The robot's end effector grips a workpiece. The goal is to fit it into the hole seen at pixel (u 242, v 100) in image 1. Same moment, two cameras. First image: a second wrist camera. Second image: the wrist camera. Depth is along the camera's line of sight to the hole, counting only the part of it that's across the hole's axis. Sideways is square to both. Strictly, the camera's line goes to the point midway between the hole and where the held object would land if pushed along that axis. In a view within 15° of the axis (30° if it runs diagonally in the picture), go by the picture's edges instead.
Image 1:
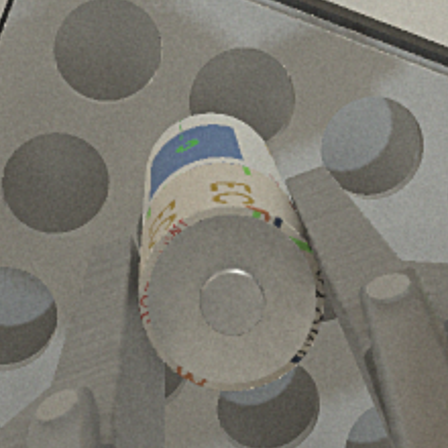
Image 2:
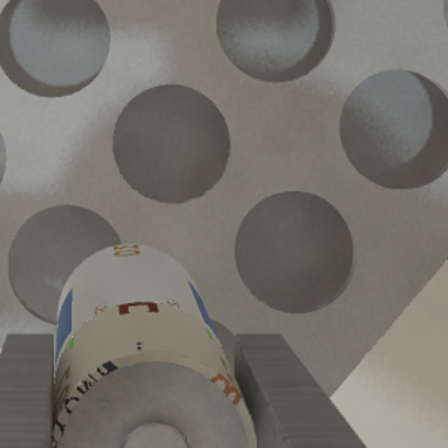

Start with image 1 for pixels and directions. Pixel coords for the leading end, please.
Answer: (210, 177)
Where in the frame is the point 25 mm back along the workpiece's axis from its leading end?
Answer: (219, 227)
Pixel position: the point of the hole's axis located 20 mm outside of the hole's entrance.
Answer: (258, 126)
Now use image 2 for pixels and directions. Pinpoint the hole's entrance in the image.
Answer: (66, 265)
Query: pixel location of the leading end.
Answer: (130, 315)
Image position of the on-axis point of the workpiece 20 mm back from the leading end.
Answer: (137, 360)
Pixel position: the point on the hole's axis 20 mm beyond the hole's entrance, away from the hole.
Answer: (60, 286)
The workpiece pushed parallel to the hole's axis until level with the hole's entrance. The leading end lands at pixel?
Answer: (128, 269)
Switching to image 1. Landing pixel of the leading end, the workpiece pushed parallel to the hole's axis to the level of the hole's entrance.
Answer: (189, 117)
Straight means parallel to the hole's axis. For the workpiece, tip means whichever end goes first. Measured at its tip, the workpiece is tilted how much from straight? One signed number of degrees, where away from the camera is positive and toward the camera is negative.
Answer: +5°
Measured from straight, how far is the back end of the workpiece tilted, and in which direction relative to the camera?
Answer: 5°, toward the camera
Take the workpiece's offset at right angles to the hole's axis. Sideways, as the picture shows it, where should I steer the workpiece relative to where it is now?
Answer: Further right
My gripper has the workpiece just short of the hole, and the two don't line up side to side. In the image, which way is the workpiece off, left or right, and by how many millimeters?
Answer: Left, 13.6 mm
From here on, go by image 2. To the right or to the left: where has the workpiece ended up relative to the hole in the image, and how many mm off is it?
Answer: To the right, 13.7 mm
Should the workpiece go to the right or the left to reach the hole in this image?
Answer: The left
